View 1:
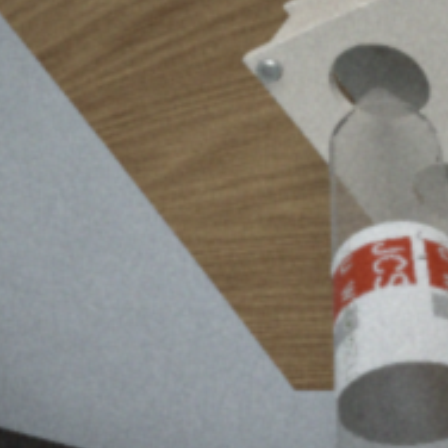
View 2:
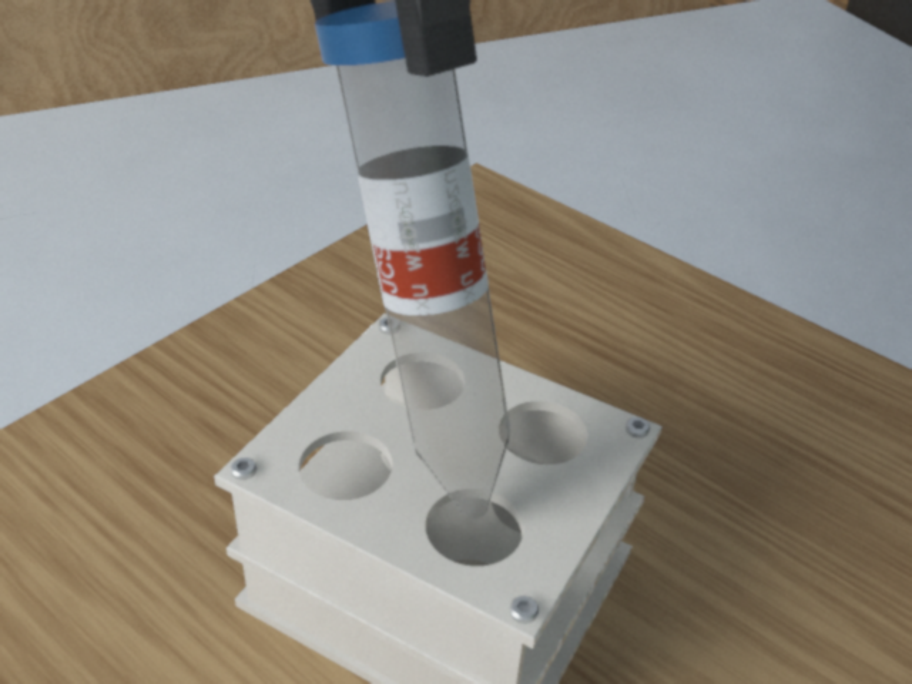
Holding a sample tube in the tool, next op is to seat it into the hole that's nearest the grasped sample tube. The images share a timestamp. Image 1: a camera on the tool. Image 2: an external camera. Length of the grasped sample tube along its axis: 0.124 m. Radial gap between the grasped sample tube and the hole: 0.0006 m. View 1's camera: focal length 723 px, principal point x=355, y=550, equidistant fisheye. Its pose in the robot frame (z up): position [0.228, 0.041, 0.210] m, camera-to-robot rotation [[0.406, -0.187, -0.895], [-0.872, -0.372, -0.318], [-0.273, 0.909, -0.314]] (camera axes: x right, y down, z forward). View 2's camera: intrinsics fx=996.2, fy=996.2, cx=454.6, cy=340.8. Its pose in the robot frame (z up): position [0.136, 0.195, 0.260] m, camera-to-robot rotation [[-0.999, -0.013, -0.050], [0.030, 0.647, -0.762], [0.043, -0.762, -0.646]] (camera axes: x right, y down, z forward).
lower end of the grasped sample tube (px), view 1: x=378, y=97
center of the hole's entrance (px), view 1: x=378, y=86
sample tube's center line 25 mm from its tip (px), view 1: x=385, y=155
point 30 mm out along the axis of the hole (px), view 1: x=343, y=157
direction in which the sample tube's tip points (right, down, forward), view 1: [-0.04, -0.92, 0.38]
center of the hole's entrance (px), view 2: x=474, y=526
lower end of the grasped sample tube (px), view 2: x=475, y=511
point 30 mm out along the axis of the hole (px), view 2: x=481, y=445
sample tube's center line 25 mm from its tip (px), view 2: x=460, y=427
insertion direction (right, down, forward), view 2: [-0.04, 0.76, 0.65]
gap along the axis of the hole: 4.5 mm
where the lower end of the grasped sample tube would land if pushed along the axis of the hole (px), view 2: x=474, y=522
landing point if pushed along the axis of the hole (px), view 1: x=382, y=88
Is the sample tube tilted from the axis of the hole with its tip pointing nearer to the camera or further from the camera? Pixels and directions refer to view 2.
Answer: nearer
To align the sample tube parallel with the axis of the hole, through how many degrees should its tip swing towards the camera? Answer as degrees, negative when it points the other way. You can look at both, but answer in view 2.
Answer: -13.7
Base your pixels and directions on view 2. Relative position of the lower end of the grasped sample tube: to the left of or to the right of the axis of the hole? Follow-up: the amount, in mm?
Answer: 0.2 mm left
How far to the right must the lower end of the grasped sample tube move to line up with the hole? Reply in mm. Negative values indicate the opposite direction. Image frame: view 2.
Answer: 0.2
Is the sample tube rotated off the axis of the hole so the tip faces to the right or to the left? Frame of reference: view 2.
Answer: right
